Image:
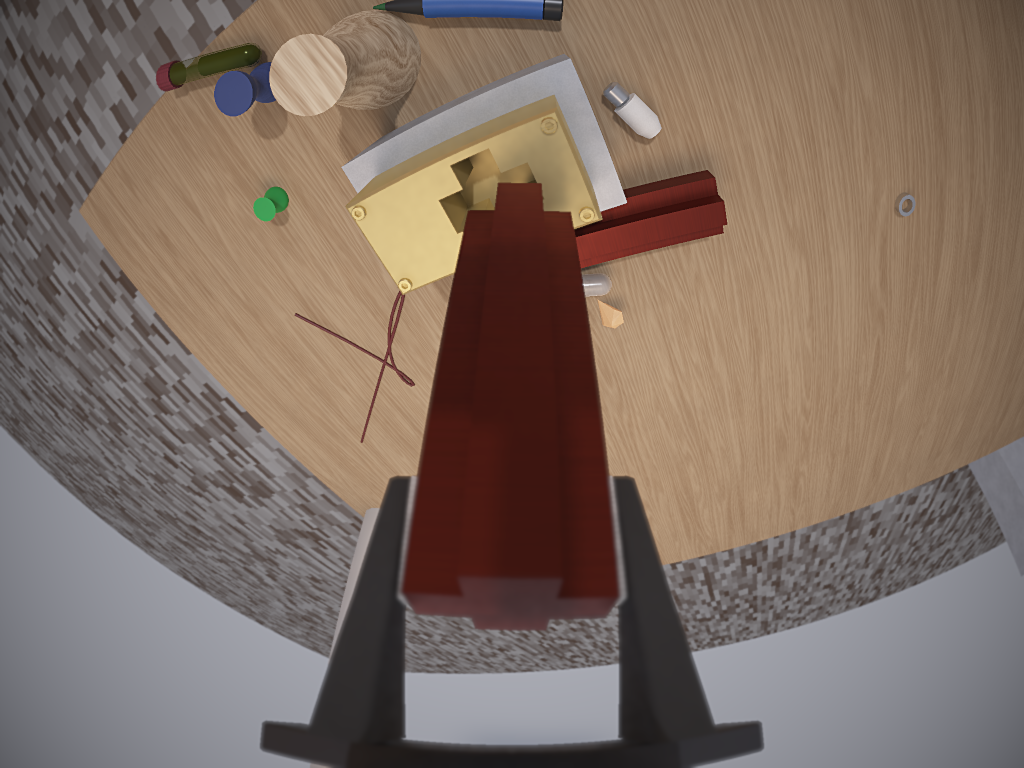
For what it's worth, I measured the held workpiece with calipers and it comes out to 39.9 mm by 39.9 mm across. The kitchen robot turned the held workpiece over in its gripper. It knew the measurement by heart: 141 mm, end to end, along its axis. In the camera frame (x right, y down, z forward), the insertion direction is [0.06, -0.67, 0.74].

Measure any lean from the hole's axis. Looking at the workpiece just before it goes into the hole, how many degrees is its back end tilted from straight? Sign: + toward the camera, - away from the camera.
-5°
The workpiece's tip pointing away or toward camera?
toward
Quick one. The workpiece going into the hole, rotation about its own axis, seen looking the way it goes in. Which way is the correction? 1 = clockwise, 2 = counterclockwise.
2
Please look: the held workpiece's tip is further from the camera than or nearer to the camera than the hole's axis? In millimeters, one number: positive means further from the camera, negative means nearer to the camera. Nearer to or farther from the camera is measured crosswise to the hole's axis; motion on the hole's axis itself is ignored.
4
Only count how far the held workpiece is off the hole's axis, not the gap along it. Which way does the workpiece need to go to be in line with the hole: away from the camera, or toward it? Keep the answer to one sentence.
It needs to go toward the camera.
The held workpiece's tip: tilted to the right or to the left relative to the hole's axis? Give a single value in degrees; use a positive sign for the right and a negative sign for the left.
-3
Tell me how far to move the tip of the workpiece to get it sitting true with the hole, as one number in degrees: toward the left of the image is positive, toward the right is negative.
-3°
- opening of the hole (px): (490, 199)
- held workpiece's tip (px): (519, 228)
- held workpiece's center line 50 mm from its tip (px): (517, 305)
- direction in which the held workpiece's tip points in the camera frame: [0.02, -0.74, 0.67]
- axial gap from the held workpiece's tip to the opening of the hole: 16 mm
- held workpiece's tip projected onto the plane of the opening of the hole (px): (521, 214)
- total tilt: 6 degrees
